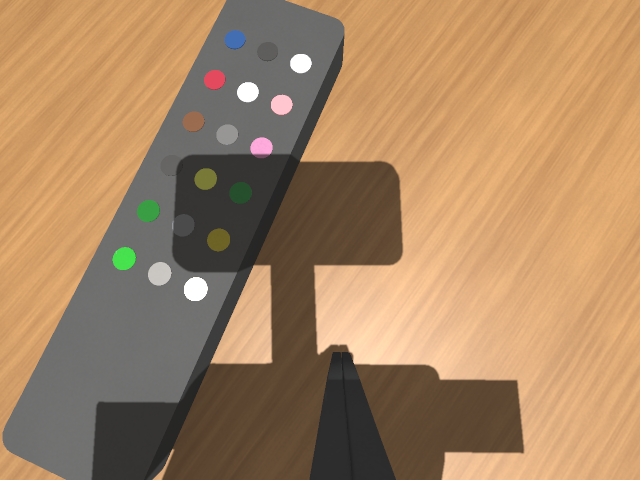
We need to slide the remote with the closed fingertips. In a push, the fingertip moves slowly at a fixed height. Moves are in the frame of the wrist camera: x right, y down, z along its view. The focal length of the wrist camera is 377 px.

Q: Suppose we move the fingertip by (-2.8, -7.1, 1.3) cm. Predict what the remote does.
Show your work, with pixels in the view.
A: The push goes from (340, 360) to (260, 146).
In the view, it goes mostly up.
The center of mass is at (198, 220). Projected to the push's height, it's at (202, 222).
The push's line passes right of the center of mass.
Pushing up, right of the center of mass, turns it counterclockwise.
Answer: It slides, and turns counterclockwise by about 10° (seen from above).
